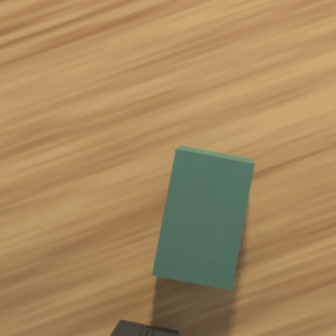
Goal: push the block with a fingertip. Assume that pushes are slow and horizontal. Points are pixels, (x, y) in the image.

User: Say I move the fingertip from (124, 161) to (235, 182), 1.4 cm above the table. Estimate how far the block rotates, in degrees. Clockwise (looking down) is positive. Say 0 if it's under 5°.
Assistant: 56

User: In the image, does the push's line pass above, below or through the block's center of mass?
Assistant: Above it

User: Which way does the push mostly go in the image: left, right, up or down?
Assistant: right
